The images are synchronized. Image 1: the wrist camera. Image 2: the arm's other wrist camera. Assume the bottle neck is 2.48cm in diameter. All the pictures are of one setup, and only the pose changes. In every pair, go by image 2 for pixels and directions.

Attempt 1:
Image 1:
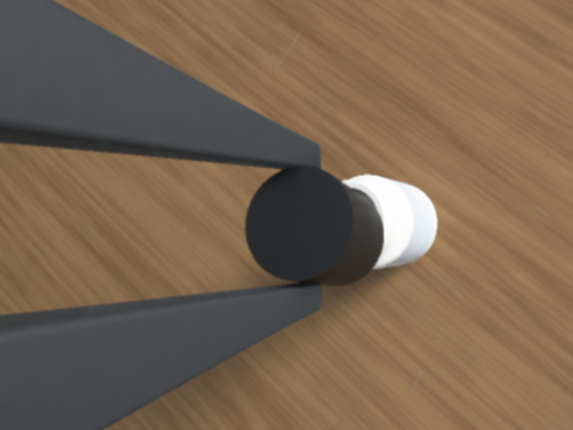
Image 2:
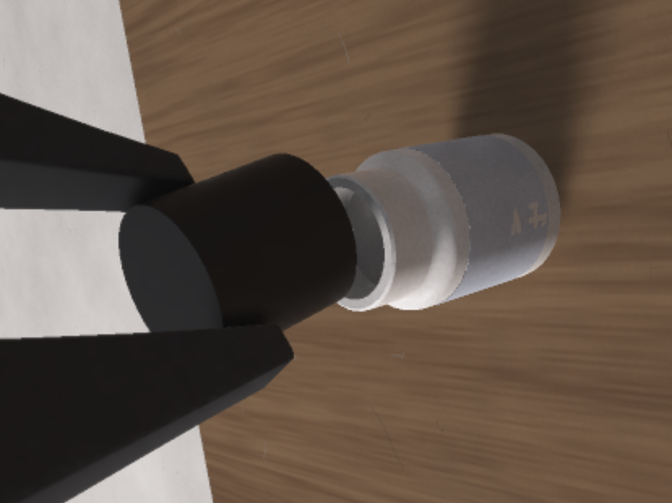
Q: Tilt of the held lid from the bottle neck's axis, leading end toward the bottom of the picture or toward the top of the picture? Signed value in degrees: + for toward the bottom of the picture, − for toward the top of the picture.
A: -10
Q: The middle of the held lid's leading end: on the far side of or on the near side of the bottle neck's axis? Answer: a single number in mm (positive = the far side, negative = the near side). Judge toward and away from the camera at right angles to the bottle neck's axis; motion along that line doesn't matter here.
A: 3
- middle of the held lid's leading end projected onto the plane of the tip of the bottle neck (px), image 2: [330, 223]
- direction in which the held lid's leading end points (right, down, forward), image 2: [0.71, -0.35, 0.61]

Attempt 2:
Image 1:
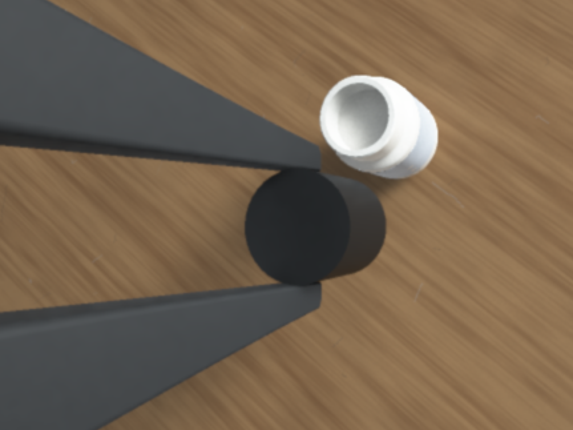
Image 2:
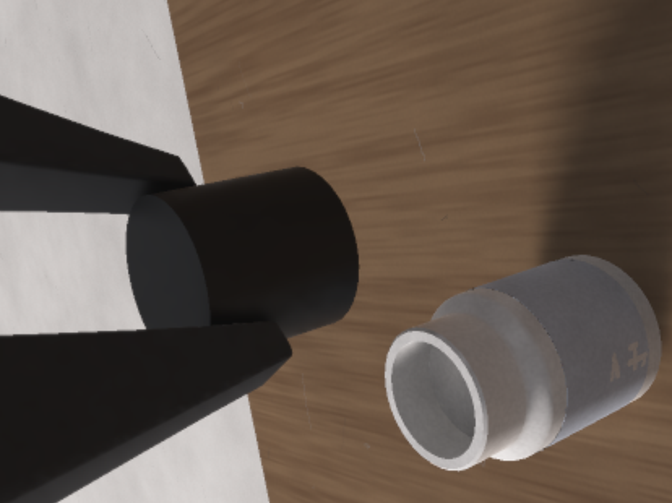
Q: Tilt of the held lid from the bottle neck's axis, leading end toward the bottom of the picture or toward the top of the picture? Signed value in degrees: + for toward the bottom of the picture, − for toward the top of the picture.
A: 0
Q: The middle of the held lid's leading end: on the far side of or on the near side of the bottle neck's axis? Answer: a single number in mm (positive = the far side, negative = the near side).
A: 10
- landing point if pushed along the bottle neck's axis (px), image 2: [338, 238]
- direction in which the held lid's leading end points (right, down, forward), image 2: [0.78, -0.21, 0.59]

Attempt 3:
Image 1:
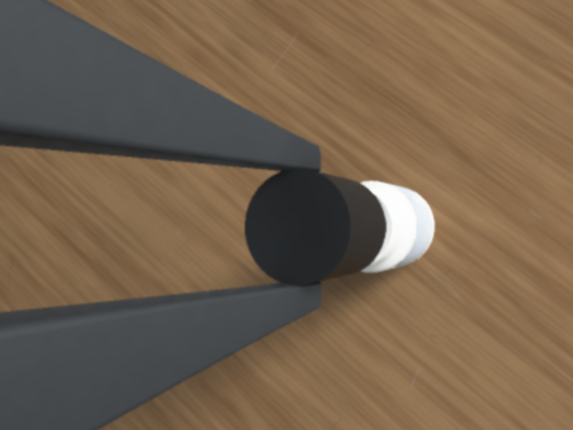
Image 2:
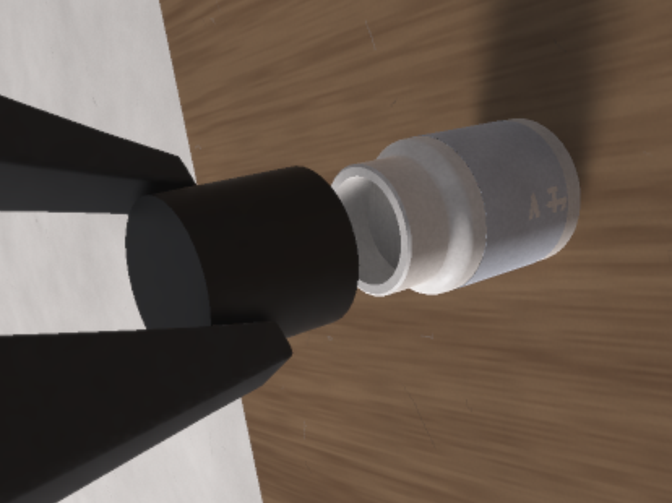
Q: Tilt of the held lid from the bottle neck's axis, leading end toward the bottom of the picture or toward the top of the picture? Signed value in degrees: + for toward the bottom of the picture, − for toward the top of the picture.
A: 0
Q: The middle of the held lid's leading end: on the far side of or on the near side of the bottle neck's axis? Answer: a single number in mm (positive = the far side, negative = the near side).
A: 0
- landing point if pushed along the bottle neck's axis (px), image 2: [364, 231]
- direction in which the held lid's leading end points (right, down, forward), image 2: [0.78, -0.22, 0.59]

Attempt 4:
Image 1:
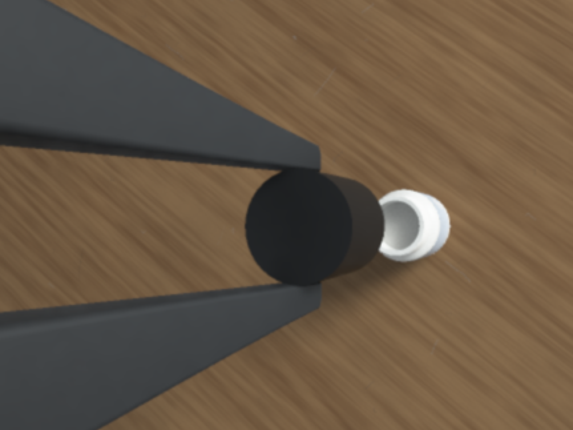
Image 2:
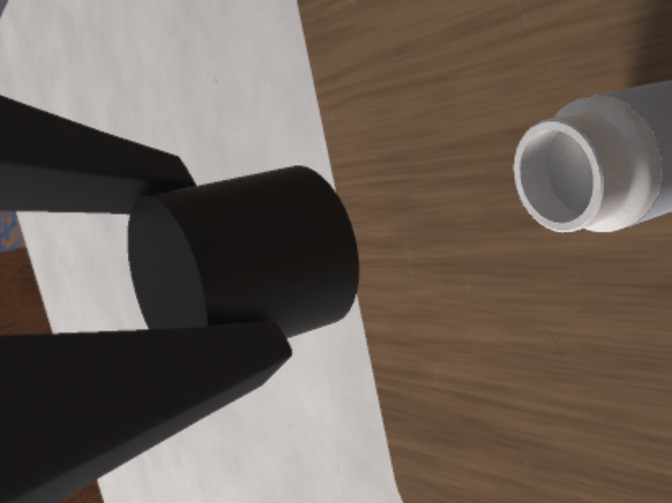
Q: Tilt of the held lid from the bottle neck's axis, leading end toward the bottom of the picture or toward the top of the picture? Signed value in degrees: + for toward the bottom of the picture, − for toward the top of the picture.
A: 1
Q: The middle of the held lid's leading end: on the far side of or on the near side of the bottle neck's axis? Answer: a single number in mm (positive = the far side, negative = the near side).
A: 0
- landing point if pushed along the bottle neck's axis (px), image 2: [555, 176]
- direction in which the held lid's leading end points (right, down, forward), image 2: [0.80, -0.23, 0.56]

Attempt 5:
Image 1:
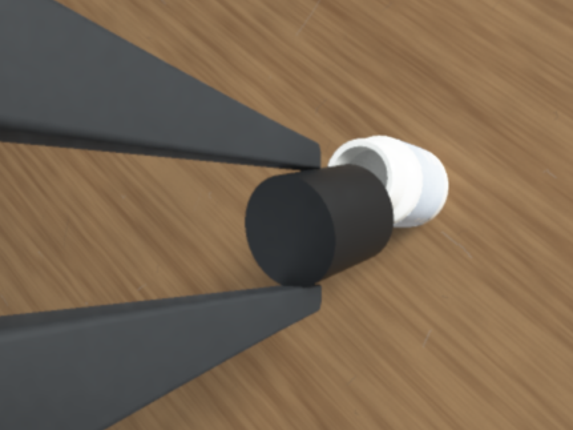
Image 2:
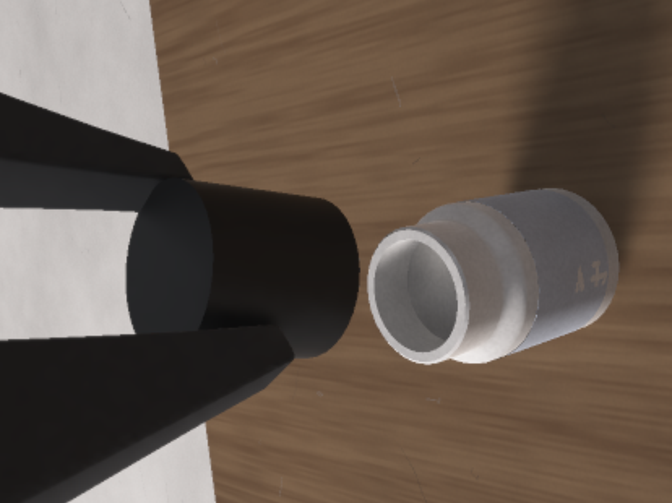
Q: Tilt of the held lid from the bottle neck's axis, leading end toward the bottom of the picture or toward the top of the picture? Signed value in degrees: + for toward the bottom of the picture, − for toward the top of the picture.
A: 12
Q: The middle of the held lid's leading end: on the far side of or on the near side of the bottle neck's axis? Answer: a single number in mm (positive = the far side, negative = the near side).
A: 10
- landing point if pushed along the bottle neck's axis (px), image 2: [367, 265]
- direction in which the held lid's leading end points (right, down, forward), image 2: [0.76, 0.07, 0.64]

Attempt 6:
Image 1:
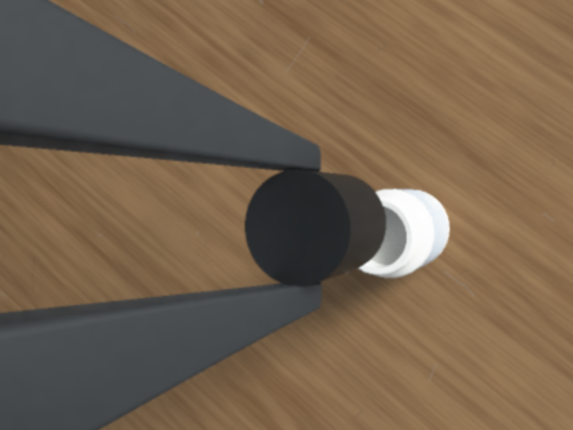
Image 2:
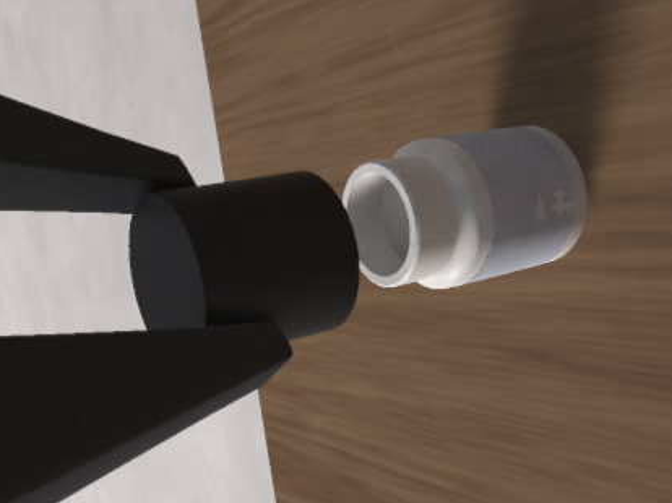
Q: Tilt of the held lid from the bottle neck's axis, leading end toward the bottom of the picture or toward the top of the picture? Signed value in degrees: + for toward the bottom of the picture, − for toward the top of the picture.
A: 0
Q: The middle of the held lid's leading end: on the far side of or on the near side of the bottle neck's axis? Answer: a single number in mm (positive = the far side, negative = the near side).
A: -7
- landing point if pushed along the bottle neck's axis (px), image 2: [399, 233]
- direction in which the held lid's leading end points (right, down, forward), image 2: [0.81, -0.18, 0.56]
